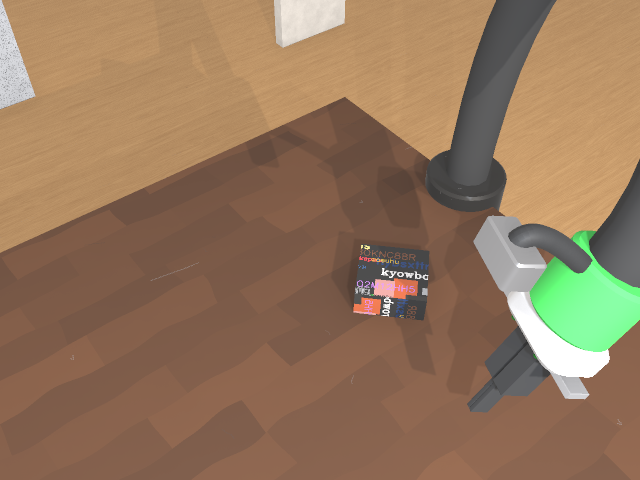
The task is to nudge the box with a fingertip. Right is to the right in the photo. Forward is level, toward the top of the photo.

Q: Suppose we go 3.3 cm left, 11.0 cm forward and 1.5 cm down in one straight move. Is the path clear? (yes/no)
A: yes
